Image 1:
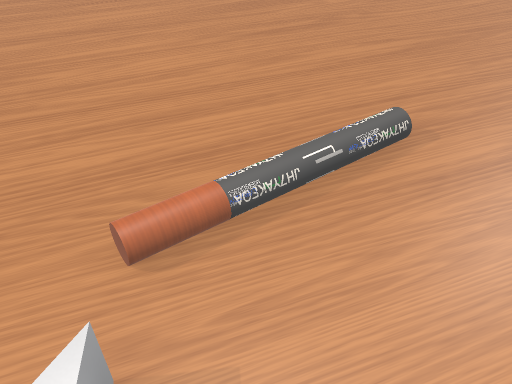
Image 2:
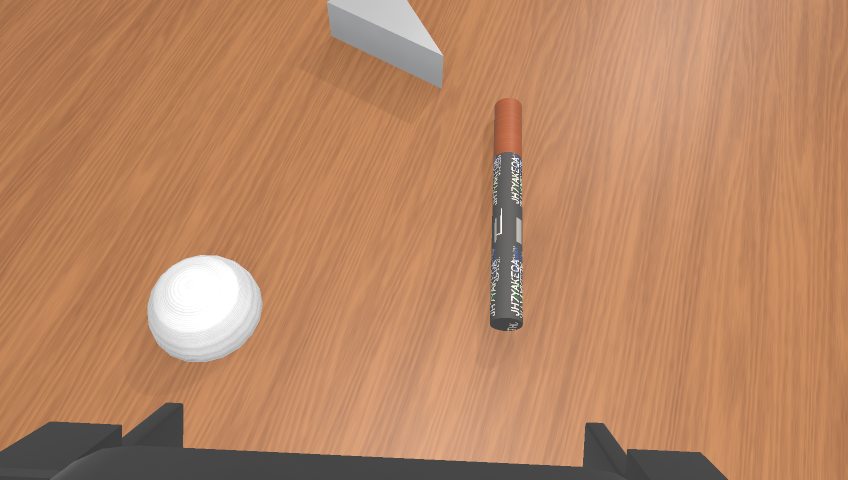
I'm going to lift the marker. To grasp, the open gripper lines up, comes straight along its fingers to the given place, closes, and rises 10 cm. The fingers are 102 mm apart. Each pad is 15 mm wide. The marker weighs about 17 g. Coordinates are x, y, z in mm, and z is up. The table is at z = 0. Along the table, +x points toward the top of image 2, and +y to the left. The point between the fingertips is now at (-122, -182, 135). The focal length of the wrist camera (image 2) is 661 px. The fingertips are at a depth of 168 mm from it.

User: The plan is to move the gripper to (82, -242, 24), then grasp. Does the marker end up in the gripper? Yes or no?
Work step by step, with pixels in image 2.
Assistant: Open fingertips: (419, 114) and (602, 122)
Their height above the table: 24 mm
Way in: clear.
Between the pads: nothing. They close 5 mm short of it.
Answer: No

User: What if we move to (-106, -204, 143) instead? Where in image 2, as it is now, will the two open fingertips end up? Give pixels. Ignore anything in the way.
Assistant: (271, 362) and (668, 381)

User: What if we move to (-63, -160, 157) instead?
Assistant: (120, 188) and (495, 204)
